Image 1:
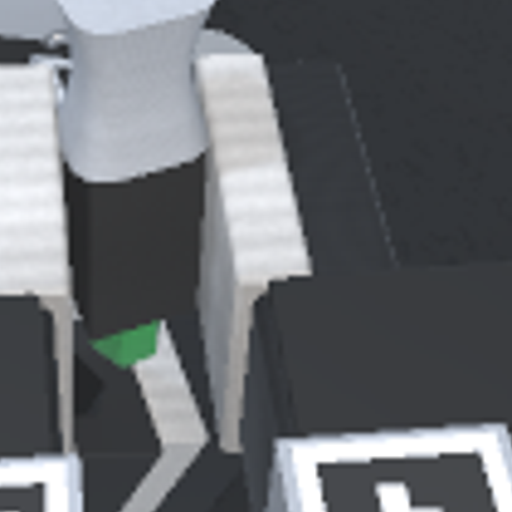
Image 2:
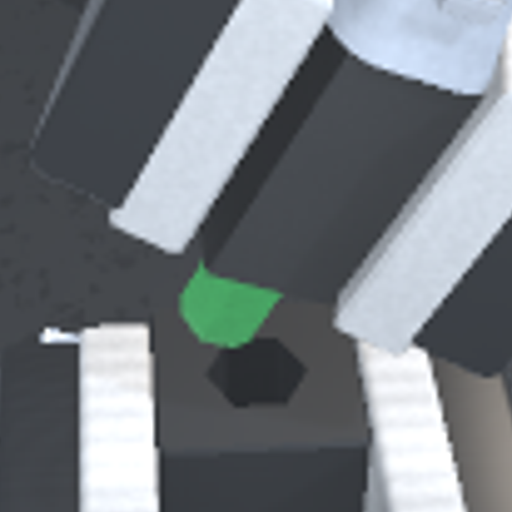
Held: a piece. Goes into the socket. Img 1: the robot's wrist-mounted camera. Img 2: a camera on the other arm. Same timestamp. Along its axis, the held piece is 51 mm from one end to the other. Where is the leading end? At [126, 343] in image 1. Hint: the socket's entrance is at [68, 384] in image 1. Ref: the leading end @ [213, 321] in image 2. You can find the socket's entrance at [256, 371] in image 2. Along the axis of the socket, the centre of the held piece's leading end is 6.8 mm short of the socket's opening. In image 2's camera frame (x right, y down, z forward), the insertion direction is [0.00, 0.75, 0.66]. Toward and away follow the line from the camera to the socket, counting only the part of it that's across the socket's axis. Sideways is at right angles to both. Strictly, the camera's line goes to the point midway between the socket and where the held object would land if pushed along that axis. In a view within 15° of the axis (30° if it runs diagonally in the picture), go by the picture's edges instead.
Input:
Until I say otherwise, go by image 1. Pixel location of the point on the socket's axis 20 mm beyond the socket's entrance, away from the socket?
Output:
[149, 259]
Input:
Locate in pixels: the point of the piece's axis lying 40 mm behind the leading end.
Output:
[131, 72]
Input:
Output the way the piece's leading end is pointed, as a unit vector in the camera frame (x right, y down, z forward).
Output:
[0.00, 0.77, 0.64]
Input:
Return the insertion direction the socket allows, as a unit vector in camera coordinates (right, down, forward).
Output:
[-0.41, 0.76, 0.50]
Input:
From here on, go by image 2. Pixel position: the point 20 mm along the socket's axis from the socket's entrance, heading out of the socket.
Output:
[262, 201]
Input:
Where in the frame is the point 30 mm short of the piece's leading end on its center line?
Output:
[387, 60]
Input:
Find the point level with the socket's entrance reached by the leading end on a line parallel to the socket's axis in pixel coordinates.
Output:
[212, 375]
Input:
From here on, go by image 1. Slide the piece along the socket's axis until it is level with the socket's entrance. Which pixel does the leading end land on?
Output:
[99, 383]
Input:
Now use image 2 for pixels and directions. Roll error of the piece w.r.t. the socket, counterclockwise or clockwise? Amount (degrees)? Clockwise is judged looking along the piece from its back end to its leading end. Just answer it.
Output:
Counterclockwise, 3°
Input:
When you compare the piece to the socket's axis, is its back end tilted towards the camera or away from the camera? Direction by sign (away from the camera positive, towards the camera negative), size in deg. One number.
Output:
+1
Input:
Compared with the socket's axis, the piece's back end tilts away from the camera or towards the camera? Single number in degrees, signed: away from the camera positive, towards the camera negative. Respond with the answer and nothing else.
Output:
+1
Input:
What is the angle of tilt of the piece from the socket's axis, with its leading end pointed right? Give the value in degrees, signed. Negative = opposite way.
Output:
-25
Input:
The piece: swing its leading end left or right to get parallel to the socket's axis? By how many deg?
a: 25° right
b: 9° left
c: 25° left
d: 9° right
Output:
a
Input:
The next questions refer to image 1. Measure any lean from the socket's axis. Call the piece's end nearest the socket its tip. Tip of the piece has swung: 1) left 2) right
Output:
2
